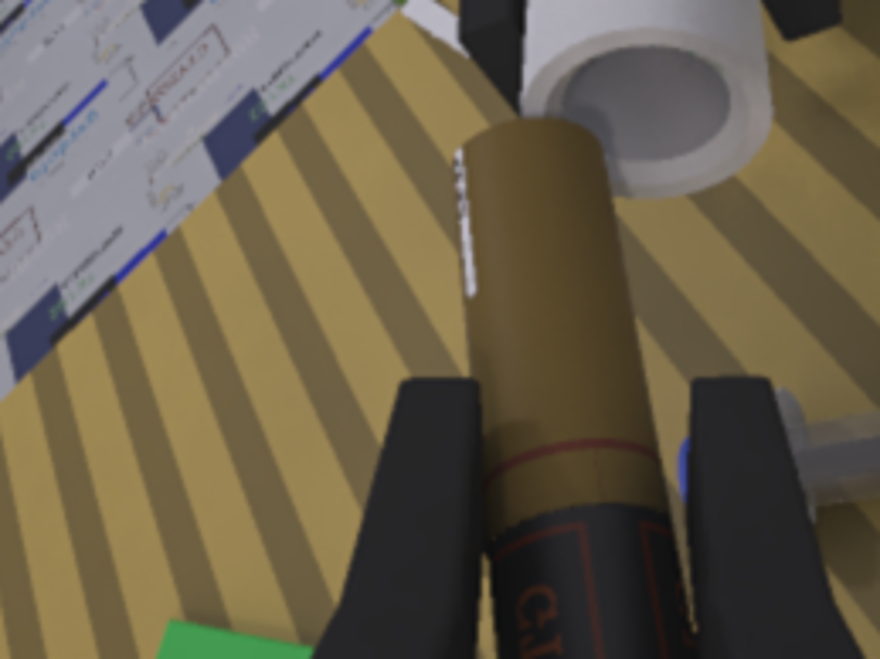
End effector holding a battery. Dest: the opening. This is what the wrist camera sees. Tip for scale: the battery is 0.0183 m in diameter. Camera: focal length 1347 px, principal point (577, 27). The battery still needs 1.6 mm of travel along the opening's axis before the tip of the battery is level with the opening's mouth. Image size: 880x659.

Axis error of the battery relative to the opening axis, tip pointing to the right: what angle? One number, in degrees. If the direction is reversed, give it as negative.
-9
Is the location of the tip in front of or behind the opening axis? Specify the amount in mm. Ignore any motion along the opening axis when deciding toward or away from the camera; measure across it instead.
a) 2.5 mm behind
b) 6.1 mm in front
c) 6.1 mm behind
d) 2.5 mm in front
c
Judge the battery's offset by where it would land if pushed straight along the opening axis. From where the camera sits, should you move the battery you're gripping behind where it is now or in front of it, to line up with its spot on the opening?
In front
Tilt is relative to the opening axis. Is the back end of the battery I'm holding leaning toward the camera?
No.
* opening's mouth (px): (646, 118)
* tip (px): (527, 162)
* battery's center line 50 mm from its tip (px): (587, 591)
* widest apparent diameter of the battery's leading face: 154 px
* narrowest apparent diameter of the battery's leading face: 90 px
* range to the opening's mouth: 15.7 cm
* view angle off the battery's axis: 54°
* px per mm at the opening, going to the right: 8.6
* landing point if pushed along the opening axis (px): (528, 152)
